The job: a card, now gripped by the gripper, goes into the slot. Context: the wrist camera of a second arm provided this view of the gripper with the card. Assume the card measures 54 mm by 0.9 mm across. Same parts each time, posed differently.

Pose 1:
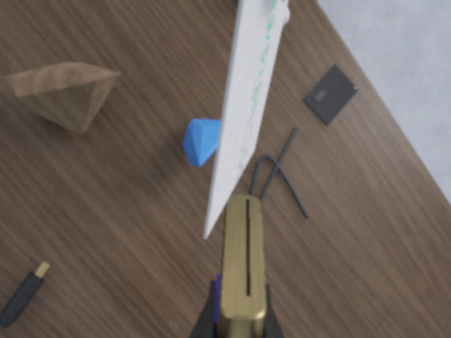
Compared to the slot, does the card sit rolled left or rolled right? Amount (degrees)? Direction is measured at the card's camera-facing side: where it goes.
Left, 15.4 deg
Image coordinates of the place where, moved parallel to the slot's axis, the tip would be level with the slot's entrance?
(229, 217)
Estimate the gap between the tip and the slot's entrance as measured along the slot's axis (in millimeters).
11 mm

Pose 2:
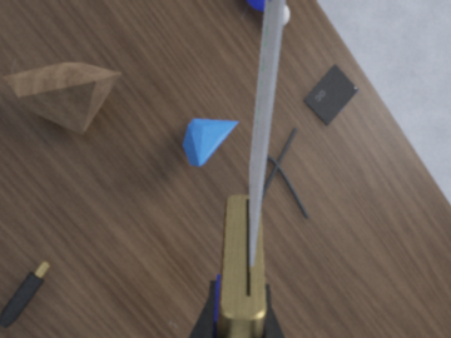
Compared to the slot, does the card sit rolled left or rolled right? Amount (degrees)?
0.0 deg
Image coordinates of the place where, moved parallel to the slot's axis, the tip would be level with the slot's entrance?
(247, 241)
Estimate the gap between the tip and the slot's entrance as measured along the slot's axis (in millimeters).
11 mm

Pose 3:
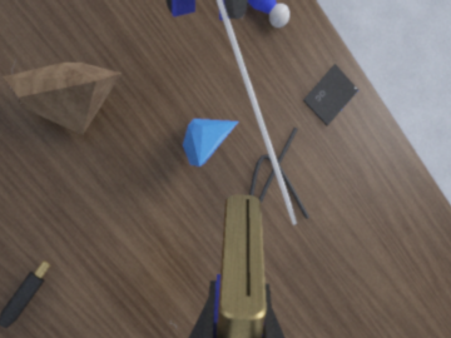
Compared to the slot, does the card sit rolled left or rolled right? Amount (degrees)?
Right, 0.3 deg
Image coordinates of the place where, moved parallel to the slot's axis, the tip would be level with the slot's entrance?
(284, 237)
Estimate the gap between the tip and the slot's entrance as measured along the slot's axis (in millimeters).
12 mm

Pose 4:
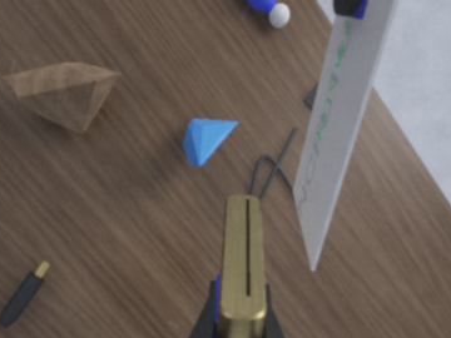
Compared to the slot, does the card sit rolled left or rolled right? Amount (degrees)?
Left, 0.3 deg
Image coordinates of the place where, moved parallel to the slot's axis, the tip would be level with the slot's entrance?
(298, 241)
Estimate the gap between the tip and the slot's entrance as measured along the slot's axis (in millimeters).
7 mm
